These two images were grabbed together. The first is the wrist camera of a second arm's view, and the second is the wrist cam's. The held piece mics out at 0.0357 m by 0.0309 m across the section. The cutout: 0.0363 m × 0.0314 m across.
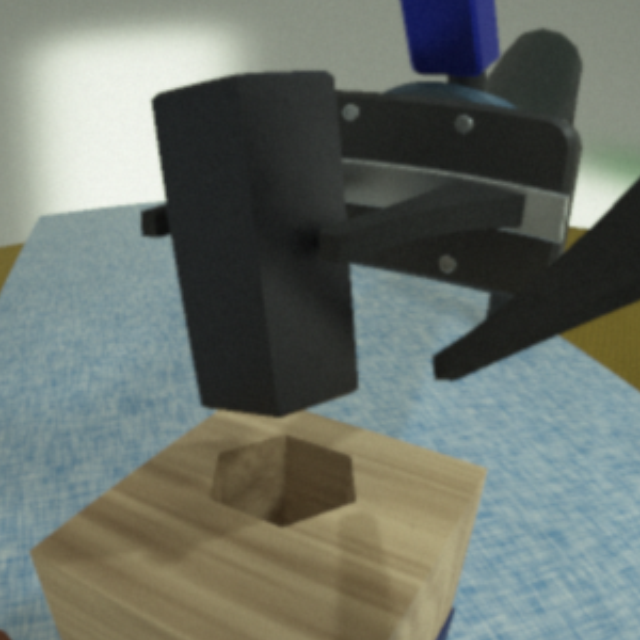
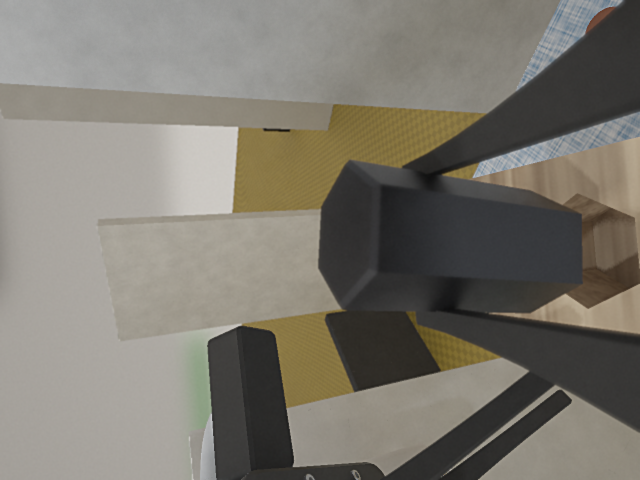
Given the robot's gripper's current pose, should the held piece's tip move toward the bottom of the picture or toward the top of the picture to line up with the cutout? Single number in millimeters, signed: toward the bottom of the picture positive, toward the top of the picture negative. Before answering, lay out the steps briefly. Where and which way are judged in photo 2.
Tip at (533, 251), cutout at (582, 250)
Gap along the axis ≈ 22.0 mm
Pushed straight in, it lands at (585, 245)
Its miss has a component of 5.2 px toward the top of the picture
Scale that way ≈ 3.24 px/mm
Offset = 5.2 / 3.24 = 1.6 mm
Final answer: +1.6
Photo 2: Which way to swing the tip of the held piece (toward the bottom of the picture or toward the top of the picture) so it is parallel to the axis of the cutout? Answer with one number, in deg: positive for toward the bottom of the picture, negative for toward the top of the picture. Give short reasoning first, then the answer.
Tip at (533, 251)
50 mm back along its center line: (382, 236)
If it were straight, that would be at (383, 267)
The difference has a component of 30.5 px toward the top of the picture
At about 4.11 px/mm, that's 30.5 / 4.11 = 7.4 mm
Its rear end leans asin(7.4 / 50) = 9° that way, so its tip points toward the bottom of the picture
Final answer: -9
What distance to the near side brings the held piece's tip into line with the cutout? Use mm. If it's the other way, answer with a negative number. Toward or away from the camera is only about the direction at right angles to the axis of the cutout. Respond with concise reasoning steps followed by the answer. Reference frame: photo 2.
Photo 2: tip at (533, 251), cutout at (582, 250)
Photo 1: tip at (280, 384), cutout at (283, 476)
Let g be the gap along the axis, d the offset away from photo 2's camera, and s the offset downward in photo 2
s ≈ -1.6 mm
In photo 2 it looks 11.9 mm out along the axis: 0.58 g + 0.81 d + 0.01 s = 11.9
In photo 1 it looks 18.9 mm out along the axis: 0.82 g - 0.52 d - 0.25 s = 18.9
Solving: g = 21.9 mm, d = -1.0 mm
Final answer: -1.0
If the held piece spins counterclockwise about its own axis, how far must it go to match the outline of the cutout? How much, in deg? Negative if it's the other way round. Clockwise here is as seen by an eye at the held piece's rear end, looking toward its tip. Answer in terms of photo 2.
-1
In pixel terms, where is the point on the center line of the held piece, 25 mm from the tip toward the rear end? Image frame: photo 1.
(265, 267)
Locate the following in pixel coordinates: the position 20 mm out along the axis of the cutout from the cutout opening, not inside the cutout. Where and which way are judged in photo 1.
(284, 396)
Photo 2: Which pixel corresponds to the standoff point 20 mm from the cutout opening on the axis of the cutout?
(535, 256)
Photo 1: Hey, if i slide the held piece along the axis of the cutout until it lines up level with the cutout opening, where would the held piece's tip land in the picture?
(279, 471)
